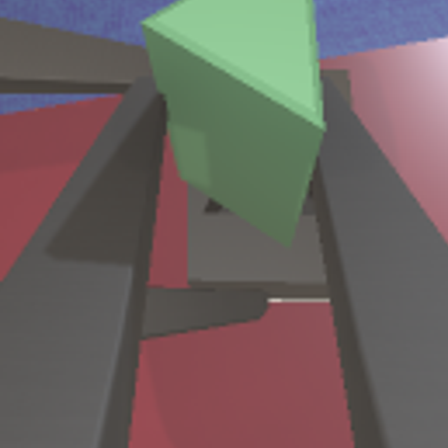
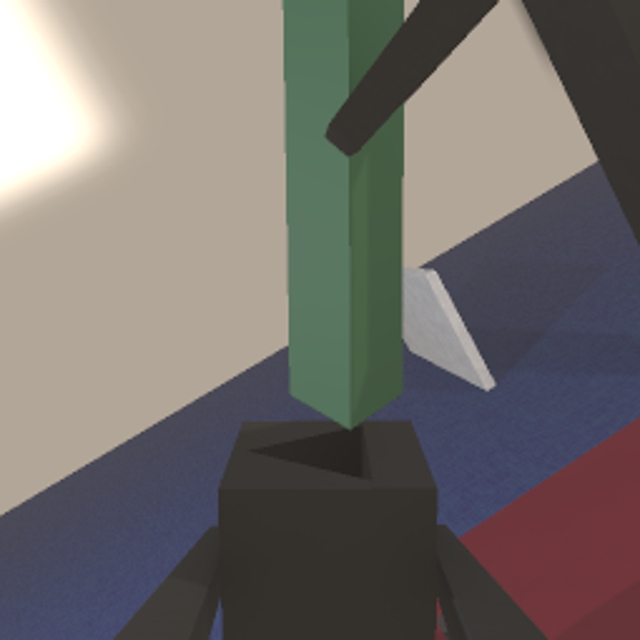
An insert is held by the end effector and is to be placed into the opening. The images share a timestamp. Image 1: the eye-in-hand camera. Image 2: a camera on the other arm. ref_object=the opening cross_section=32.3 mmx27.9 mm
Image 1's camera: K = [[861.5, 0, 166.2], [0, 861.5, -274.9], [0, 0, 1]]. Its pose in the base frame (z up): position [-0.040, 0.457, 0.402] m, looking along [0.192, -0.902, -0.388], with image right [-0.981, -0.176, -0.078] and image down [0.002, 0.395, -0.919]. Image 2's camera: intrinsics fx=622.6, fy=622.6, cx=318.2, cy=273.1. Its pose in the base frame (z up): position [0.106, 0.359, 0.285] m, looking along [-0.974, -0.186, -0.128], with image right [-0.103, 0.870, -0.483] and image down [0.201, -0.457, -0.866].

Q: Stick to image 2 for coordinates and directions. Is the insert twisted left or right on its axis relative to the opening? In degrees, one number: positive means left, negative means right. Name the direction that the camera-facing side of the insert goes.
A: 30
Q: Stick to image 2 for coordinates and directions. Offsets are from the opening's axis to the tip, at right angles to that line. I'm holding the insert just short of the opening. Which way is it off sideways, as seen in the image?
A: Right.
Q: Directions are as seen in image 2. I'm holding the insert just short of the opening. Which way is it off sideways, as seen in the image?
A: Right.
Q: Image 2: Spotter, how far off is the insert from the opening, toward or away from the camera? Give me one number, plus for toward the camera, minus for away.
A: +5.4 mm
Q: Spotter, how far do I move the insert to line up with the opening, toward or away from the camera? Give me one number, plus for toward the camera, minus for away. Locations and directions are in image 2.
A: -5.4 mm
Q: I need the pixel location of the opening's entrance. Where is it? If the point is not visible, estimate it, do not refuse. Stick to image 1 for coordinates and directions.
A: [272, 168]
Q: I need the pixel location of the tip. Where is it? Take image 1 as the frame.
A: [249, 178]
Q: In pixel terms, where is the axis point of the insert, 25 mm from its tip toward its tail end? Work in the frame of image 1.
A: [251, 150]
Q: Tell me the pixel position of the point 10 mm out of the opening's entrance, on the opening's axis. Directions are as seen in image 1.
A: [274, 157]
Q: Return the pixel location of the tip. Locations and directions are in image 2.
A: [347, 408]
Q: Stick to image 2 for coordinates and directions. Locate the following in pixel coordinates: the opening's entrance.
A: [327, 450]
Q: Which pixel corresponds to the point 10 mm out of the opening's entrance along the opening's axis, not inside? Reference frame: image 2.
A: [326, 408]
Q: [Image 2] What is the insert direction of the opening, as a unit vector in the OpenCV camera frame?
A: [0.01, 0.99, 0.12]
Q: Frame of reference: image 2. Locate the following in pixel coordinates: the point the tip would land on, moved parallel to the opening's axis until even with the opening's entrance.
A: [347, 460]
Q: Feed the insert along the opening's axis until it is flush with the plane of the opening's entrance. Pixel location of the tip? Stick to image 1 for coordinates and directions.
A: [249, 190]
